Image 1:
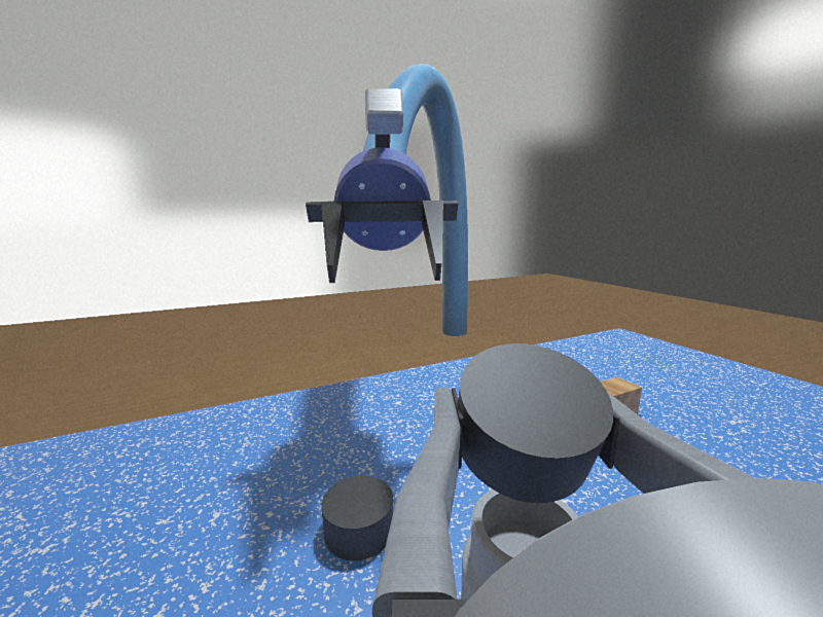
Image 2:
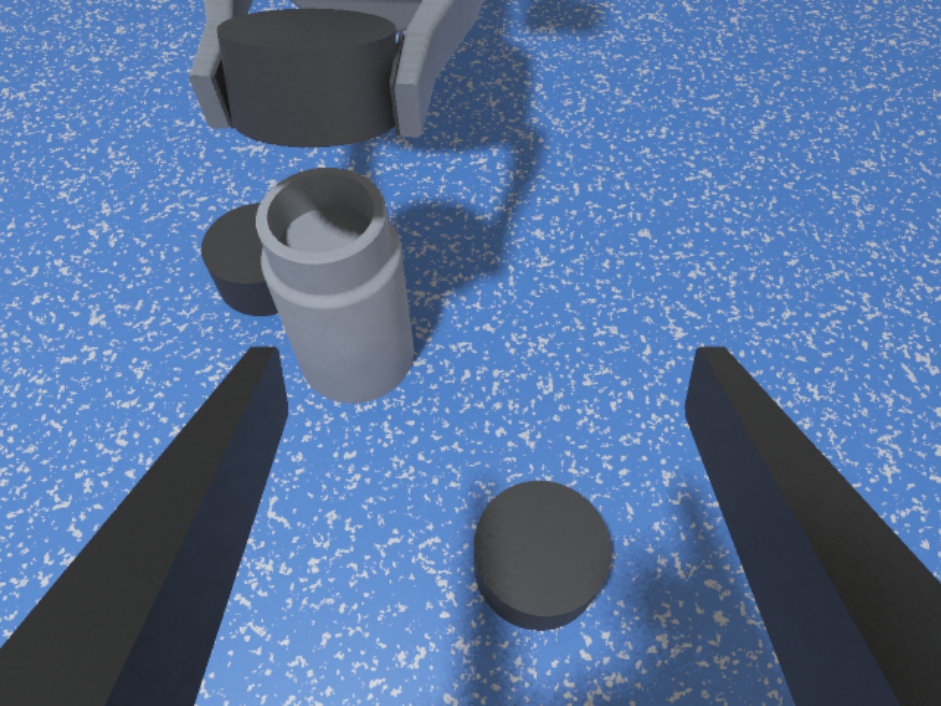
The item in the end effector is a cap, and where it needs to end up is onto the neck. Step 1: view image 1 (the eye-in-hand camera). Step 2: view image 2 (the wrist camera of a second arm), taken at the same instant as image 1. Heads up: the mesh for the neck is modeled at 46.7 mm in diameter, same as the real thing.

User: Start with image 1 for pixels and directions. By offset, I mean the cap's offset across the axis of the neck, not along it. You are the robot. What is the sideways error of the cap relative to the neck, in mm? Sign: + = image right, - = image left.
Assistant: -5 mm
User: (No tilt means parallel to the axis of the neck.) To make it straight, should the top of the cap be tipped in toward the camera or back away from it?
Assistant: It should be tipped 20 degrees back away from the camera.
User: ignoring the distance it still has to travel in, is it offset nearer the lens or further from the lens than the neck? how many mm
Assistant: nearer the lens, 3 mm
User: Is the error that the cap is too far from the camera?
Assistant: No
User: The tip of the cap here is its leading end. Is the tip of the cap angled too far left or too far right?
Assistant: Too far left
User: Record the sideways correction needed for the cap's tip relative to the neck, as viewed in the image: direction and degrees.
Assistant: Right, 7°
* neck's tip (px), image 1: (528, 523)
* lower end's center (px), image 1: (520, 437)
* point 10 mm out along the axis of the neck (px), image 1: (530, 503)
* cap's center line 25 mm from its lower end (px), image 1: (532, 394)
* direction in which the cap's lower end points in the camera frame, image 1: [0.01, 0.81, 0.58]
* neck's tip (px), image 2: (320, 211)
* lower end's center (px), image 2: (317, 118)
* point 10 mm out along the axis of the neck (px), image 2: (315, 191)
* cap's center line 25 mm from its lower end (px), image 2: (308, 31)
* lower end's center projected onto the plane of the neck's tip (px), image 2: (338, 210)
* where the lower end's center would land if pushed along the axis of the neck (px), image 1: (514, 525)
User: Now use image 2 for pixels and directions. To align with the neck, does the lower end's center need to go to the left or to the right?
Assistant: left
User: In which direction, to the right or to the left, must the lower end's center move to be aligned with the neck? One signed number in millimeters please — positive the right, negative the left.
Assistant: -6
